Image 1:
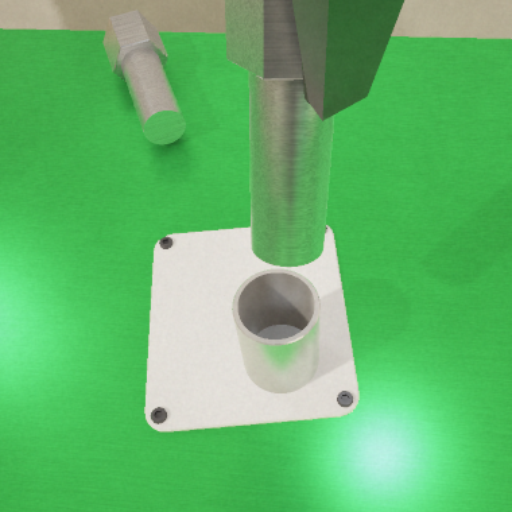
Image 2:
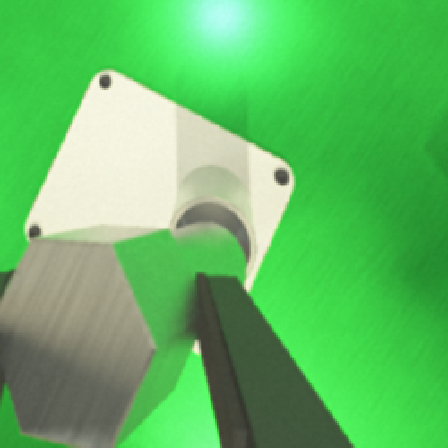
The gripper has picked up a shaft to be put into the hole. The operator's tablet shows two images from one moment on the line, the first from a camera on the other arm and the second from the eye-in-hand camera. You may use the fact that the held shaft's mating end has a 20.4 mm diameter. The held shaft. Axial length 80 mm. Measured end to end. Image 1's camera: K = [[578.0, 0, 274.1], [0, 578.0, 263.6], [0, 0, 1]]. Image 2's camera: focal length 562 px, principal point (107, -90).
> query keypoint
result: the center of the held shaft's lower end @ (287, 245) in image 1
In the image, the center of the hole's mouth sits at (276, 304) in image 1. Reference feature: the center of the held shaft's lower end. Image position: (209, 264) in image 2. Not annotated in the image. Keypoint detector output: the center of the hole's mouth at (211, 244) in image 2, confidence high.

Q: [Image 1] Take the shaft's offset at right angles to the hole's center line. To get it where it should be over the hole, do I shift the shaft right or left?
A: left

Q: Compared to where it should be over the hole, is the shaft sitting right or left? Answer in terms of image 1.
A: right

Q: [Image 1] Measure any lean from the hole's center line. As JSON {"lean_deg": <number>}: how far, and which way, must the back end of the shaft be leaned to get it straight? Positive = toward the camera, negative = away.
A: {"lean_deg": 19}

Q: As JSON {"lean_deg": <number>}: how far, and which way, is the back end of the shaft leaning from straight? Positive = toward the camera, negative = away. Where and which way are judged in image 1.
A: {"lean_deg": -19}
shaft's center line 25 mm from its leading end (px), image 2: (179, 279)

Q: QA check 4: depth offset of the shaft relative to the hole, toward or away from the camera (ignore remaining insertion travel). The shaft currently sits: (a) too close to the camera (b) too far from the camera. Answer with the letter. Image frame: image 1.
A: b

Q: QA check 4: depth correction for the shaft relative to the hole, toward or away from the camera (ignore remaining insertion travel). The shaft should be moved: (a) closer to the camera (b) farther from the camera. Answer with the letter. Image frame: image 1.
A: a
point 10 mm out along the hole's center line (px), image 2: (210, 256)

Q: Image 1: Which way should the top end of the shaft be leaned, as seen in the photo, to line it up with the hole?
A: Left

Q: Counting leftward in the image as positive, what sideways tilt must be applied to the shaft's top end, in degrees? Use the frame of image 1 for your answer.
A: 5°
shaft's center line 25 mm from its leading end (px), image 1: (290, 164)
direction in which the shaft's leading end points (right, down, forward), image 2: [0.43, 0.37, 0.82]
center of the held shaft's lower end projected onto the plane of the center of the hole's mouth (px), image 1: (290, 297)
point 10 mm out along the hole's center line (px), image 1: (274, 288)
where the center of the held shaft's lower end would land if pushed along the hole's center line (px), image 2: (211, 226)
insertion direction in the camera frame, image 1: [0.05, 0.56, 0.83]
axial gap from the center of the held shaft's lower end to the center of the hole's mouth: 28.9 mm

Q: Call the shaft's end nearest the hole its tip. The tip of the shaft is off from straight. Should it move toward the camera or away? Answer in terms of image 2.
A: toward
